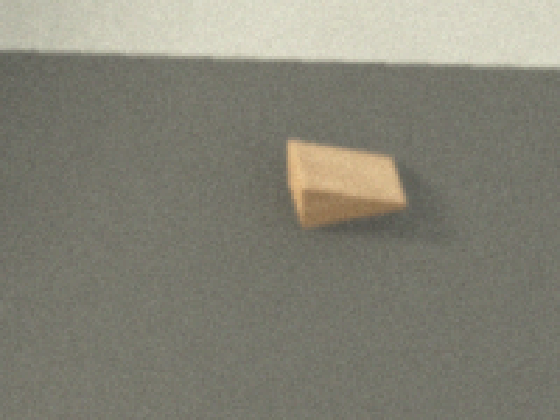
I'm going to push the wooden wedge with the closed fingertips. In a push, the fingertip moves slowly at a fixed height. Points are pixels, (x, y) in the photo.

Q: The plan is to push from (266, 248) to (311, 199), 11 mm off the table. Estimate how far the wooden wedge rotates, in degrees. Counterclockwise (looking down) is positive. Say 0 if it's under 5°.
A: 0
